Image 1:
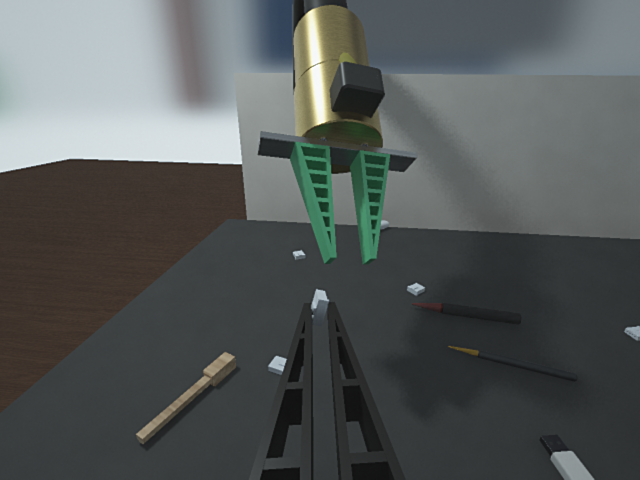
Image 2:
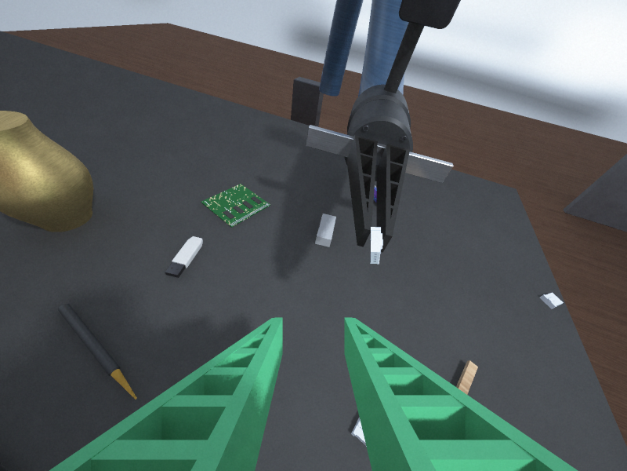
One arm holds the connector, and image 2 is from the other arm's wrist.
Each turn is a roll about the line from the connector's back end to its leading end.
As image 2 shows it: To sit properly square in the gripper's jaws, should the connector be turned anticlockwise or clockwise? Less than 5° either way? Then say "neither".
Clockwise
